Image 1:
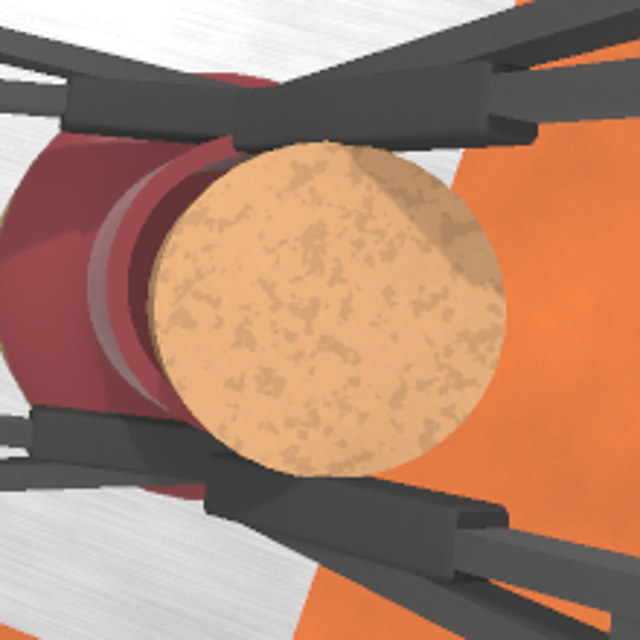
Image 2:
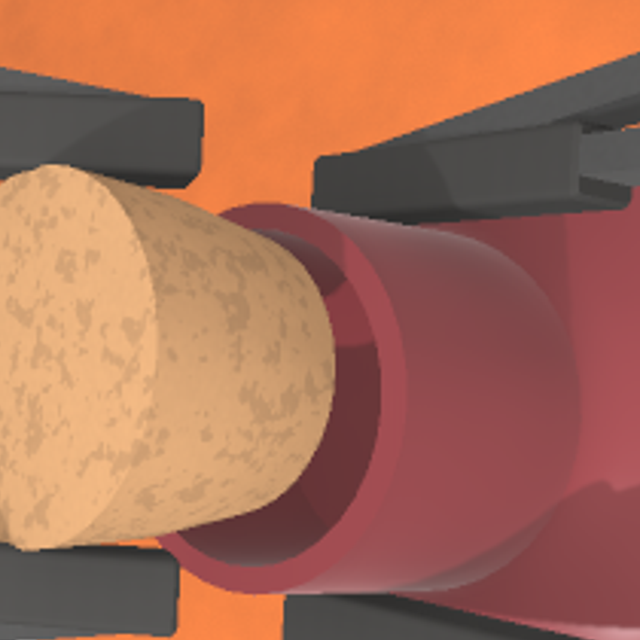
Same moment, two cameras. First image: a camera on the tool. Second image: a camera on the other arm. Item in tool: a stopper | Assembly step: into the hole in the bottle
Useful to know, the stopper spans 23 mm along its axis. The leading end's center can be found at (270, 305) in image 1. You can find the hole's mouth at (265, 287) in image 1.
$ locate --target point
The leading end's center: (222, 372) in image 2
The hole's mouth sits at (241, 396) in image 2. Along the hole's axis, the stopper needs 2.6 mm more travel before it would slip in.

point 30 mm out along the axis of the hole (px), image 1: (340, 289)
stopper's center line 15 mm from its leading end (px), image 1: (305, 308)
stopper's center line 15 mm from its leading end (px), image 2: (98, 362)
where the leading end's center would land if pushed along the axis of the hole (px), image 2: (242, 374)
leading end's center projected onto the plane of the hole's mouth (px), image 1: (265, 304)

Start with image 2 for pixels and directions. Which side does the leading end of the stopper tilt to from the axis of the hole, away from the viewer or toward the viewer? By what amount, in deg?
0°

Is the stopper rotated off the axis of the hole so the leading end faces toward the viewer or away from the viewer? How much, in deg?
0°
